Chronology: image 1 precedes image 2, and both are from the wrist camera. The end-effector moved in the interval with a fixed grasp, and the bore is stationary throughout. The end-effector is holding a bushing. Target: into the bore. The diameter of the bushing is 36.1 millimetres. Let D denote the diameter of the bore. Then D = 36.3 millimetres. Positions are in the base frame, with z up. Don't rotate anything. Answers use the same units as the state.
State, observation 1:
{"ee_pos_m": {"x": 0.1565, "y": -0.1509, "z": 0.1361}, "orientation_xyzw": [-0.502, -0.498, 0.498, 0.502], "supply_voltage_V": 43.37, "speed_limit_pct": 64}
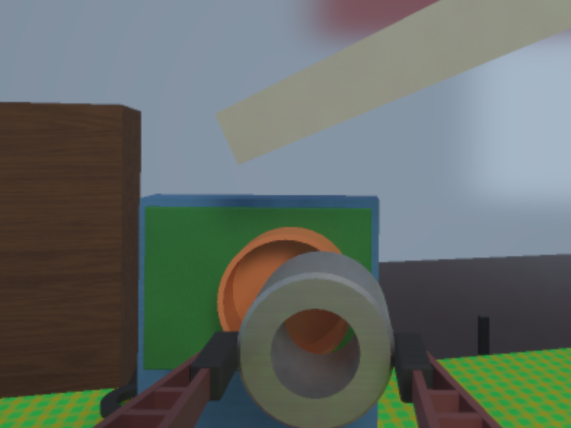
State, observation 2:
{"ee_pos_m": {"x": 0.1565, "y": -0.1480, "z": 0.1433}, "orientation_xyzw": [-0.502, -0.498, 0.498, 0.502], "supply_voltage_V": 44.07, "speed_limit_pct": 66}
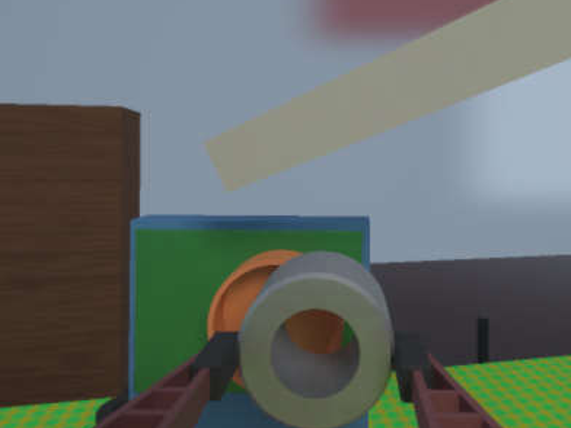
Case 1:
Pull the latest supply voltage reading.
44.07 V

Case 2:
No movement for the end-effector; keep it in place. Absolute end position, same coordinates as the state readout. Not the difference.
{"x": 0.1565, "y": -0.1480, "z": 0.1433}
